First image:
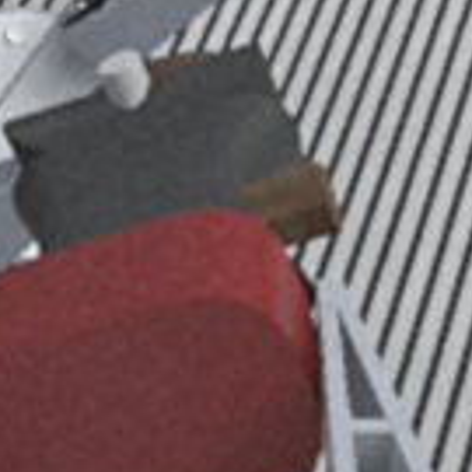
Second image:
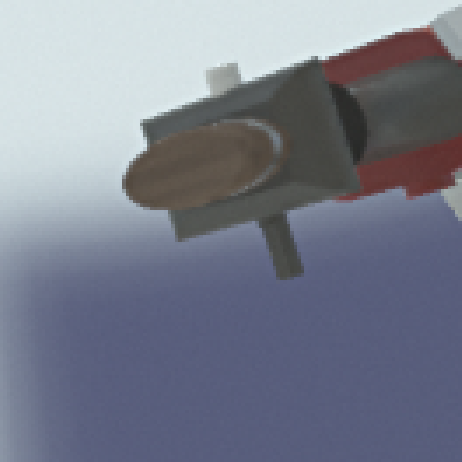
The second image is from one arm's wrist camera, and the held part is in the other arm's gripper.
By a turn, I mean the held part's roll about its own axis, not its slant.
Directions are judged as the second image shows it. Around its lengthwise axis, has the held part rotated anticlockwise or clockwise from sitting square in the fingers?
clockwise
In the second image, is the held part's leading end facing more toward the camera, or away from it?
toward
